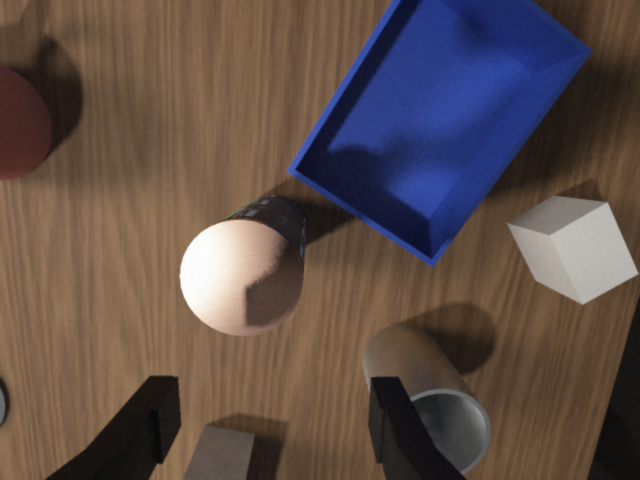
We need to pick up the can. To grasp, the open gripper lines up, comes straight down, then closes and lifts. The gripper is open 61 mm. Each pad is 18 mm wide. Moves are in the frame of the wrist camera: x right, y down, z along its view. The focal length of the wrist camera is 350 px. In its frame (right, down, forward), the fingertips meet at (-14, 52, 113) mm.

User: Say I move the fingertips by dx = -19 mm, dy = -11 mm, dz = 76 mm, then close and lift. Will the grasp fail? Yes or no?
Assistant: Yes
